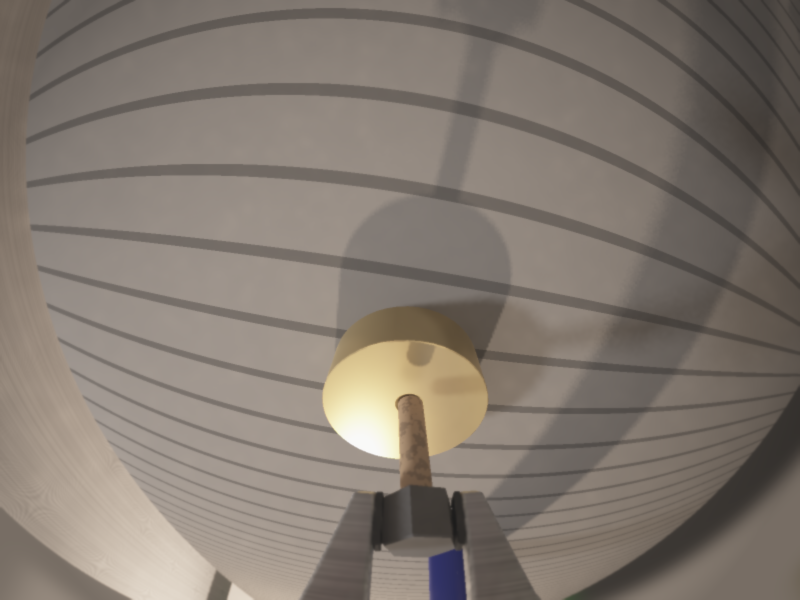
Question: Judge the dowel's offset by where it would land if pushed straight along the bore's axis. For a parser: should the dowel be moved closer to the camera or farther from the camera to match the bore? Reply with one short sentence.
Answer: It should be moved farther from the camera.

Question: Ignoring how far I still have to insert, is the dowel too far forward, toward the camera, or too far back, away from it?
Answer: It's too far forward.

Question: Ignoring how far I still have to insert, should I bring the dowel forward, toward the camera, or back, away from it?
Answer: I should bring it back.

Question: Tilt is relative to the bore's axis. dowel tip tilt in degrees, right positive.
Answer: -3

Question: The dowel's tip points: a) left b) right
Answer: a

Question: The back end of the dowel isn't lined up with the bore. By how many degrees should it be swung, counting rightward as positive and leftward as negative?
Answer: -3°
